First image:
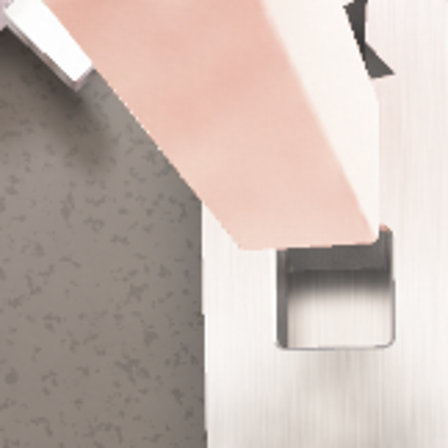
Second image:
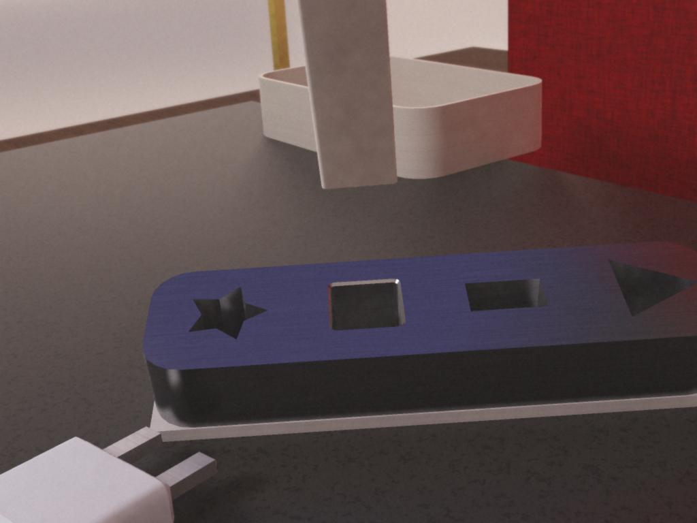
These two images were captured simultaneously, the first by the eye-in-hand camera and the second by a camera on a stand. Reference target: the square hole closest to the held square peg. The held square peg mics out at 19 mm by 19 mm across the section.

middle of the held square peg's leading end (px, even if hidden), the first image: [308, 177]
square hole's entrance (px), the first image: [333, 287]
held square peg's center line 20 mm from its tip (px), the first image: [266, 101]
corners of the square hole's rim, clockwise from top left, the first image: [273, 231], [389, 228], [392, 344], [276, 347]
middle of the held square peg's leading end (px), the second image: [358, 162]
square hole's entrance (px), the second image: [365, 303]
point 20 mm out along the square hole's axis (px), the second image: [362, 247]
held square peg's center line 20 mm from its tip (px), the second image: [352, 100]
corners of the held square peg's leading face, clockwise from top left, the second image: [323, 143], [391, 137], [395, 183], [324, 189]
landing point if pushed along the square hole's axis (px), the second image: [365, 304]
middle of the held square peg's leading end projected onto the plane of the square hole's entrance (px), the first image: [330, 288]
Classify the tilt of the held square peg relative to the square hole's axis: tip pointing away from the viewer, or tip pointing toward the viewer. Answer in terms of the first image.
toward
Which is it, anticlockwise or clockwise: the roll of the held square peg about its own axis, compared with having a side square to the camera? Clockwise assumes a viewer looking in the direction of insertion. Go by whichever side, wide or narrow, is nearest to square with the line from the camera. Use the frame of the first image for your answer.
clockwise
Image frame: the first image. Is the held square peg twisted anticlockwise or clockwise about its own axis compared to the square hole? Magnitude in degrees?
1.4° clockwise
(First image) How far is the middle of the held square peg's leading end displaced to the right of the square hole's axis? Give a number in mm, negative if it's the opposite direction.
-0.4
